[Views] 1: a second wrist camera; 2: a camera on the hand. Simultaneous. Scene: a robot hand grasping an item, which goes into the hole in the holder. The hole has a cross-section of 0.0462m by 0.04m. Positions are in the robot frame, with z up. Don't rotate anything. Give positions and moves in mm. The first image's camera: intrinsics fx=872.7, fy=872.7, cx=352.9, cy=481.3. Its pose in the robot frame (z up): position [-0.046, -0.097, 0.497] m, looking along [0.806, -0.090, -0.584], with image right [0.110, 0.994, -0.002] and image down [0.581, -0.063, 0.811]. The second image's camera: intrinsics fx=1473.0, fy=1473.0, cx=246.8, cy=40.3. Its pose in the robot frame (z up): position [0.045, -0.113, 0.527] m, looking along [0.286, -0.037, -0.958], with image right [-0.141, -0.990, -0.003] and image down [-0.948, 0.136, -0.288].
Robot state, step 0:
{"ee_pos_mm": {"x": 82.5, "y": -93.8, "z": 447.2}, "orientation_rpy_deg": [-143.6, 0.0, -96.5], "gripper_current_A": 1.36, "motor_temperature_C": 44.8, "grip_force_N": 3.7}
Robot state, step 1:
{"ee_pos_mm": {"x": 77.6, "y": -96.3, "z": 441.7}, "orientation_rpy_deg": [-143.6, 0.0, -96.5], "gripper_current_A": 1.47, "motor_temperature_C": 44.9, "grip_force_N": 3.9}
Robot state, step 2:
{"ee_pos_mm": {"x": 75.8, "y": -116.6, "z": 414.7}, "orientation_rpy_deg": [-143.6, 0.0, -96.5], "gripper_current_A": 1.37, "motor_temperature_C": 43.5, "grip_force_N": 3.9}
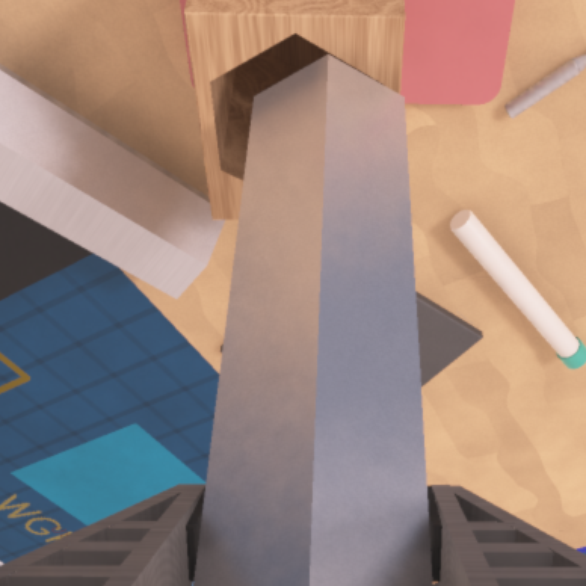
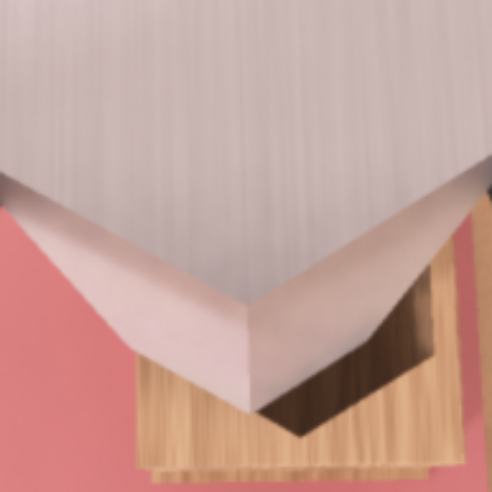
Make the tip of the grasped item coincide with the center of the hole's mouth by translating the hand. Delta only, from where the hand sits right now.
{"x": -1.1, "y": -7.4, "z": -2.4}

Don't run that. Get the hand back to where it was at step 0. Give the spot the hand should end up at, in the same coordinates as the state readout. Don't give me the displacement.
{"x": 82.5, "y": -93.8, "z": 447.2}

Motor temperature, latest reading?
43.5 C
